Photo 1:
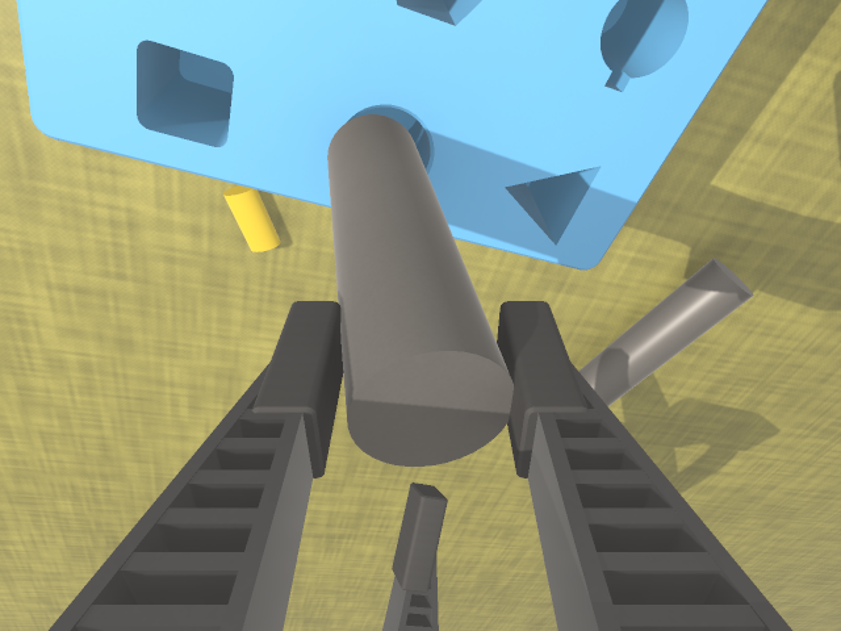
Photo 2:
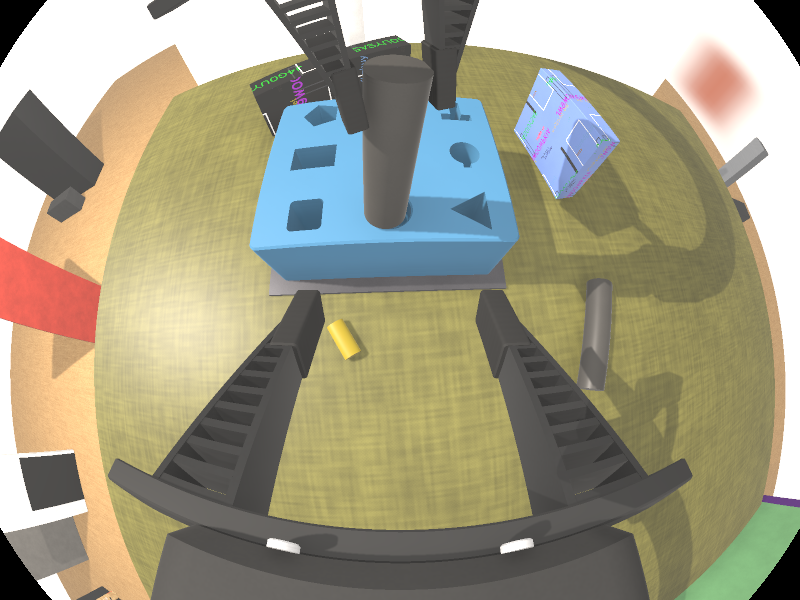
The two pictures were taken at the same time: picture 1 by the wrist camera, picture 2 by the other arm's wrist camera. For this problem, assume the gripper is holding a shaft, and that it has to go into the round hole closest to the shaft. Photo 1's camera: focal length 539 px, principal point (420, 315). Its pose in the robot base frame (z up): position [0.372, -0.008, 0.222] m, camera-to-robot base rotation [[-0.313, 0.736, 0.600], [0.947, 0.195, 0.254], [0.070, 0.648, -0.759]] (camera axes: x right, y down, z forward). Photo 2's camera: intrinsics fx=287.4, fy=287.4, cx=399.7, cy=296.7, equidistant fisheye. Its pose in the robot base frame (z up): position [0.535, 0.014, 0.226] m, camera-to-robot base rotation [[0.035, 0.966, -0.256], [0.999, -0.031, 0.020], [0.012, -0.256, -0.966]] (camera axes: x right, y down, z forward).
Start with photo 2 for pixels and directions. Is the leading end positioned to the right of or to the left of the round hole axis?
Left
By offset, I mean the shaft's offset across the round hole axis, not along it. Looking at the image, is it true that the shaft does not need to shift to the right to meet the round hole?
No
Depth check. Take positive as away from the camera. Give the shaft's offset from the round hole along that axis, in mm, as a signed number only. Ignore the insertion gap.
-2.2
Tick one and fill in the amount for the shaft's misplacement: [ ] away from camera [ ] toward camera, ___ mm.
Toward camera, 2.2 mm
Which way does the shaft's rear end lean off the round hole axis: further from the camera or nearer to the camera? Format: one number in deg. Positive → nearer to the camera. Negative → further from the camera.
-3
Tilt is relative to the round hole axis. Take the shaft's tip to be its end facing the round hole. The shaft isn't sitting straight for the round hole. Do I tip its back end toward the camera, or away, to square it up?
Toward
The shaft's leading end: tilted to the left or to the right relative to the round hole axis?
Left
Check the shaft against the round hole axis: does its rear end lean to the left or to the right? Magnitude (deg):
5° right
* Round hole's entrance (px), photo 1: (385, 153)
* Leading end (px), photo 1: (372, 159)
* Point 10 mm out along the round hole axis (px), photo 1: (386, 168)
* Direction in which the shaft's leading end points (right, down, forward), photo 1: [-0.16, -0.62, 0.77]
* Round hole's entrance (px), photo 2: (390, 209)
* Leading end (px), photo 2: (385, 211)
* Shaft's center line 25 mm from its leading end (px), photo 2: (387, 186)
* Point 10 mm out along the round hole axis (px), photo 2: (389, 200)
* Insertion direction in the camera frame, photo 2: [-0.01, 0.26, 0.97]
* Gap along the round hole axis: 0.14 cm
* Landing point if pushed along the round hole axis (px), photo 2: (385, 212)
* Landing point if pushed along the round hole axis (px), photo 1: (372, 157)
